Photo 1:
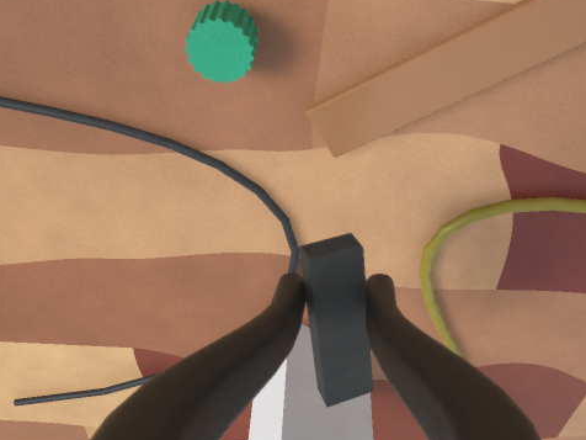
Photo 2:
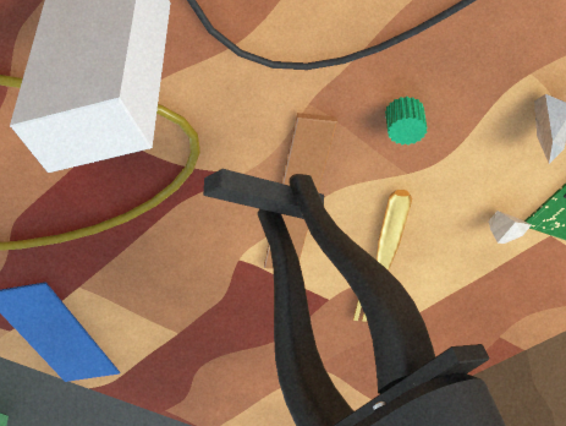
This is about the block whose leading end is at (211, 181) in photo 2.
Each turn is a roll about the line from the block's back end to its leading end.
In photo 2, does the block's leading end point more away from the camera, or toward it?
toward
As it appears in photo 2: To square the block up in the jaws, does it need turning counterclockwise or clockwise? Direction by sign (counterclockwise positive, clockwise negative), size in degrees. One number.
23
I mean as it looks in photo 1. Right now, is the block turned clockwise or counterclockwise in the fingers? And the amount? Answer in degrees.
23° counterclockwise
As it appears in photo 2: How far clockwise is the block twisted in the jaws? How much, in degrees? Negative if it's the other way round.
23
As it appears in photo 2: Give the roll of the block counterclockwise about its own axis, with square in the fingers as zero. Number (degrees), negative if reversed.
-23
